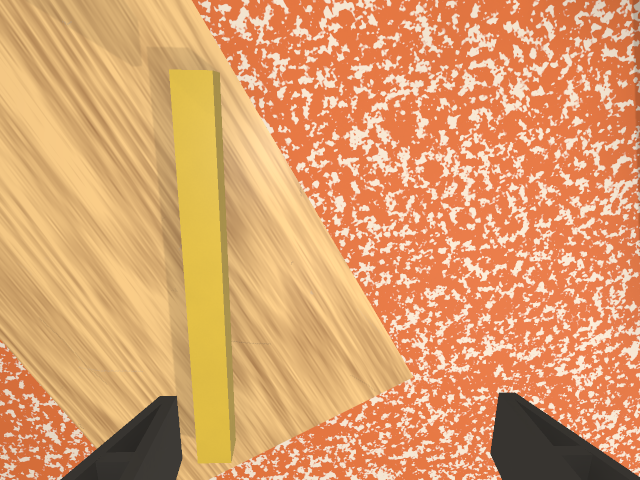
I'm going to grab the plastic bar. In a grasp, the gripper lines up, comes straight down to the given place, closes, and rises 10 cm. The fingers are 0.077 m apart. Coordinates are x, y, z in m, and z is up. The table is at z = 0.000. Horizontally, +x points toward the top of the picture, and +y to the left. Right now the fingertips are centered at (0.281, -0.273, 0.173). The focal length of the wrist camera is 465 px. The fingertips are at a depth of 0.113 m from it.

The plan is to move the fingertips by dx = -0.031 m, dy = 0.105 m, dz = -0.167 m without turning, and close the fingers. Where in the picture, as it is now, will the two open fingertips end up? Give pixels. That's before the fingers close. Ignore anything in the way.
(78, 285) and (207, 285)

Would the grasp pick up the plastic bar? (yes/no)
no
